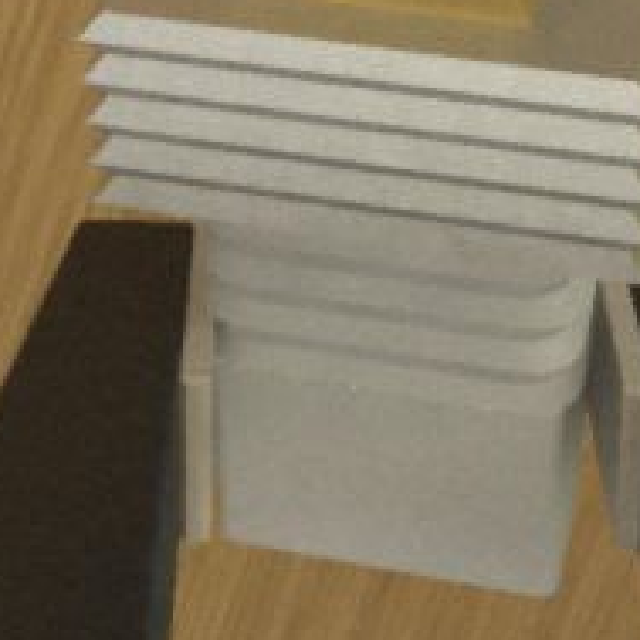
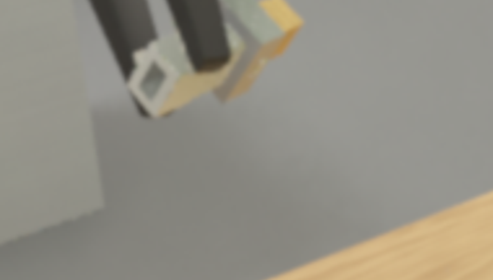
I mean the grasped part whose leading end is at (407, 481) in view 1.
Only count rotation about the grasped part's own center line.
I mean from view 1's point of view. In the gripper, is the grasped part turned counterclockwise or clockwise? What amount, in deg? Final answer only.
13° clockwise
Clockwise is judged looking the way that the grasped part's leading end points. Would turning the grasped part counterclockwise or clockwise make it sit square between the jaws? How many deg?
13° counterclockwise
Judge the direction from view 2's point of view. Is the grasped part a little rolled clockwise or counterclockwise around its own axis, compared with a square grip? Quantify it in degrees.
13° counterclockwise
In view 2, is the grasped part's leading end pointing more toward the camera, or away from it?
Toward
